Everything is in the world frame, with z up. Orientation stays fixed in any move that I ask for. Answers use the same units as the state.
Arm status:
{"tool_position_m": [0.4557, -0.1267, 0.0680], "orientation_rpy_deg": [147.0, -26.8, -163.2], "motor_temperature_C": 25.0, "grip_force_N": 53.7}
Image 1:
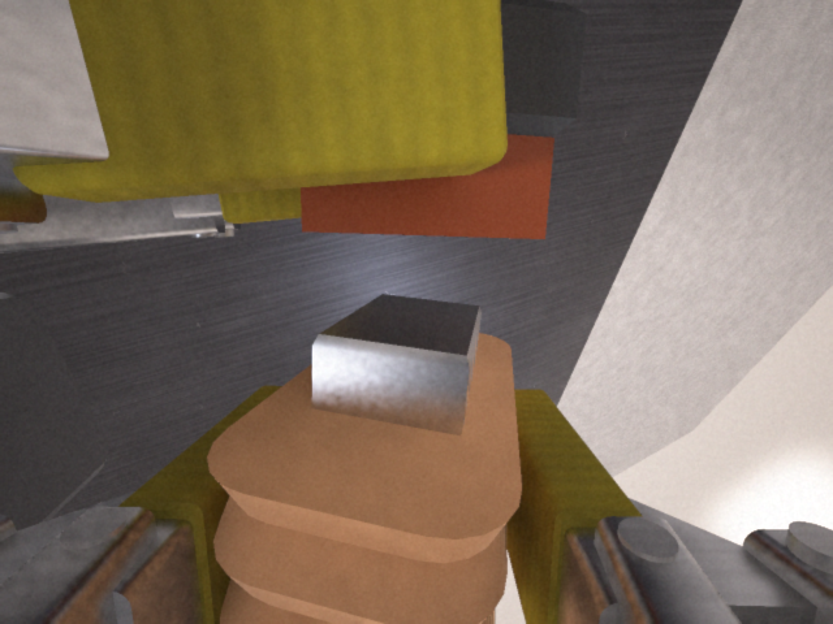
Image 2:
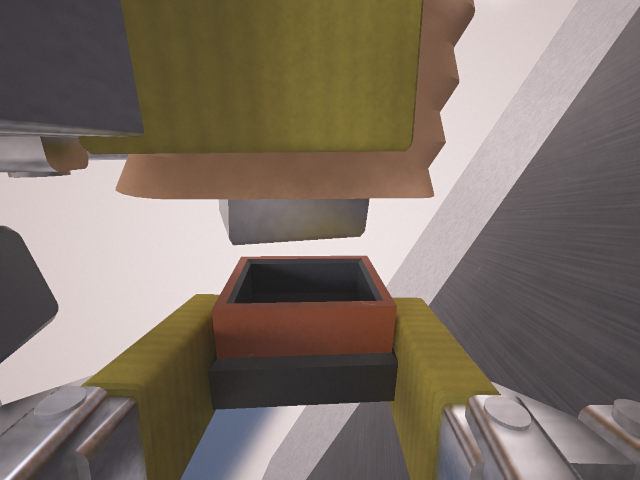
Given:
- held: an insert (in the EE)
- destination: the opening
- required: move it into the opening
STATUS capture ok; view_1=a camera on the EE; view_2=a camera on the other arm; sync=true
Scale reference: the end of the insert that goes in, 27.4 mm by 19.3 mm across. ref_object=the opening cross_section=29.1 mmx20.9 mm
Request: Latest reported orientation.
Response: [147.0, -26.8, -163.2]
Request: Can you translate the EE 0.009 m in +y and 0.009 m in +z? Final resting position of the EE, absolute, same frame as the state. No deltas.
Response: [0.4557, -0.1177, 0.0770]
